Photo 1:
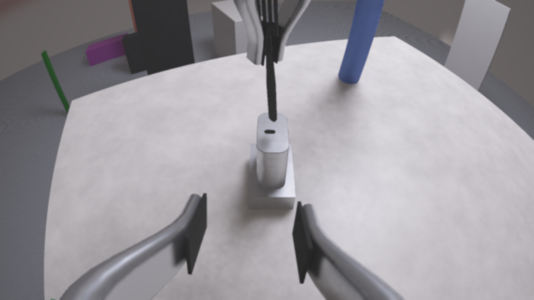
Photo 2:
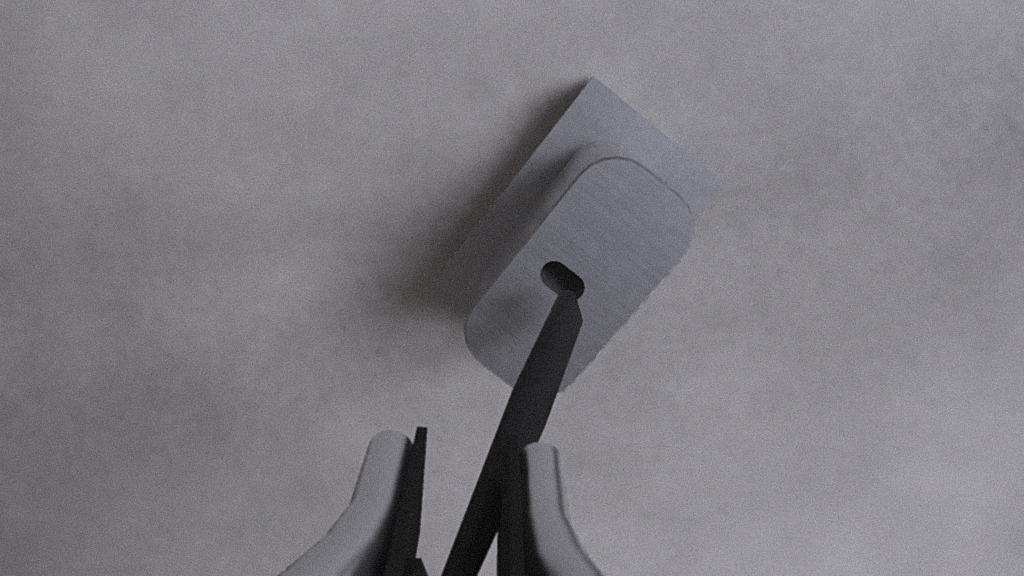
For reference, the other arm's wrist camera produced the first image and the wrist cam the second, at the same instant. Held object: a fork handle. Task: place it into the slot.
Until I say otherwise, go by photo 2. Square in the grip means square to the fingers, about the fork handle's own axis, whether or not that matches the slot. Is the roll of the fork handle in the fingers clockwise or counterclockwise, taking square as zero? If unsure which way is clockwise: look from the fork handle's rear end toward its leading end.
Counterclockwise

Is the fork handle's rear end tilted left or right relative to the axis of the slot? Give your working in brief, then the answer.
Leading end at (572, 303)
50 mm back along its center line: (531, 400)
If it were straight, that would be at (574, 379)
The difference has a component of 42.5 px left
At about 5.52 px/mm, that's 42.5 / 5.52 = 7.7 mm
Its rear end leans asin(7.7 / 50) = 9° that way, so its leading end points right
=> Left

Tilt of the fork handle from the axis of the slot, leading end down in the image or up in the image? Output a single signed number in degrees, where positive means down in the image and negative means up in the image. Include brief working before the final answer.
Leading end at (572, 303)
50 mm back along its center line: (531, 400)
If it were straight, that would be at (574, 379)
The difference has a component of 24.5 px down in the image
At about 5.15 px/mm, that's 24.5 / 5.15 = 4.8 mm
Its rear end leans asin(4.8 / 50) = 6° that way, so its leading end points up in the image
=> -6

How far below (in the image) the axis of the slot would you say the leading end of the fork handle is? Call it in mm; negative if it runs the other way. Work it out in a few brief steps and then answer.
Leading end at (572, 303), slot at (562, 281)
Gap along the axis ≈ 15.9 mm
Pushed straight in, it lands at (572, 287)
Its miss has a component of 6.2 px down in the image
Scale that way ≈ 3.7 px/mm
Offset = 6.2 / 3.7 = 1.7 mm
=> 1.7

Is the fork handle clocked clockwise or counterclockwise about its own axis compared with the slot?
Clockwise

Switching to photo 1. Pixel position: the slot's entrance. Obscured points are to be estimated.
(269, 131)

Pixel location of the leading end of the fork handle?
(273, 120)

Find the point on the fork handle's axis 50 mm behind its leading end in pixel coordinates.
(271, 85)

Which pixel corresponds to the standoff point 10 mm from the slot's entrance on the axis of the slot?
(270, 124)

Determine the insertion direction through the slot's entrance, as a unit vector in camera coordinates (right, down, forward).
[-0.01, 0.70, 0.71]

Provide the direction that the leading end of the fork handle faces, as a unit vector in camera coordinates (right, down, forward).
[0.05, 0.57, 0.82]

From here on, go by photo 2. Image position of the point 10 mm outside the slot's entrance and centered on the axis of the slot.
(562, 290)

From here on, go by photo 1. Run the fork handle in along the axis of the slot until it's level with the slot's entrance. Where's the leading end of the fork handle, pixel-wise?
(272, 131)
